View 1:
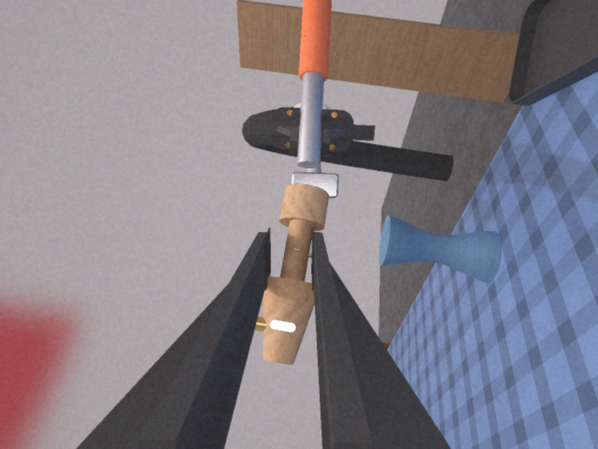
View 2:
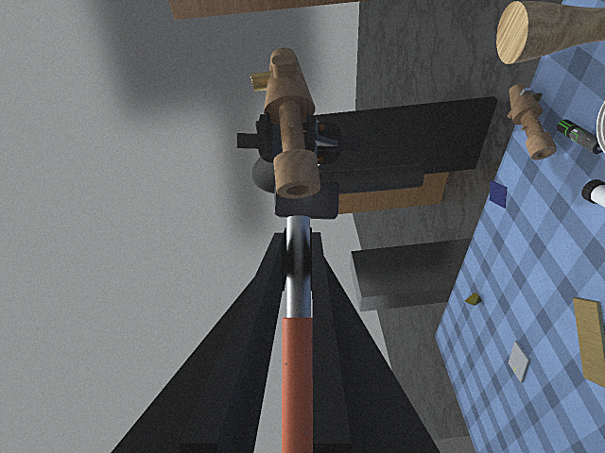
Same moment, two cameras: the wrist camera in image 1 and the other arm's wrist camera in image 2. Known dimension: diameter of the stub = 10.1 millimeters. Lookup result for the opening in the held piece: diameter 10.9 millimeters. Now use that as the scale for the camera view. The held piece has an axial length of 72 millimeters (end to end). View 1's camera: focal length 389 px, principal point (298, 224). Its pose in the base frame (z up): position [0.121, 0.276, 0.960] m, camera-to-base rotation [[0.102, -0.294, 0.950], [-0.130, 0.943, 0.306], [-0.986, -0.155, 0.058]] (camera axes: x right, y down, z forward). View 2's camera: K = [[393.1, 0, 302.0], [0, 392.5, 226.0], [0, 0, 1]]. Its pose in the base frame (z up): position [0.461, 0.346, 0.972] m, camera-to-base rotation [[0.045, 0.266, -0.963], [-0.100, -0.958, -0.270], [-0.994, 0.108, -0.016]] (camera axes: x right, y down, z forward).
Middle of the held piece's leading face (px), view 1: (307, 192)
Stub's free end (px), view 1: (308, 164)
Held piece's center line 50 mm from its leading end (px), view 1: (287, 305)
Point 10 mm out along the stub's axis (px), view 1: (307, 186)
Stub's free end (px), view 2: (298, 218)
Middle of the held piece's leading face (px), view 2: (298, 190)
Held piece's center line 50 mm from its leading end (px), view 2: (287, 94)
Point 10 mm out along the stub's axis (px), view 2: (298, 196)
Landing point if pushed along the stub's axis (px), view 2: (298, 218)
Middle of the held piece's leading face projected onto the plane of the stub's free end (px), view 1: (308, 164)
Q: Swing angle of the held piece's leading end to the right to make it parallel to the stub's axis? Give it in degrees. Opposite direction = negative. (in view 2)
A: -6
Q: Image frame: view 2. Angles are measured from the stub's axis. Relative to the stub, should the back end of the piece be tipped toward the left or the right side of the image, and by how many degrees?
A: Toward the right side, 6 degrees
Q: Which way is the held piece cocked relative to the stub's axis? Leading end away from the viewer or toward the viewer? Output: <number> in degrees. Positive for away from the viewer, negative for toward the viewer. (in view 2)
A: -6
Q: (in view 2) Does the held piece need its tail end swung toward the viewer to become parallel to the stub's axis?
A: Yes
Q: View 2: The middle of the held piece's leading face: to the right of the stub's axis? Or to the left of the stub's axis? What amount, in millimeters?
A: Right, 0.1 mm
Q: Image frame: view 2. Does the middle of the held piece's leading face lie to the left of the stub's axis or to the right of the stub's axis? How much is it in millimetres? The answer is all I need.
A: Right, 0.1 mm
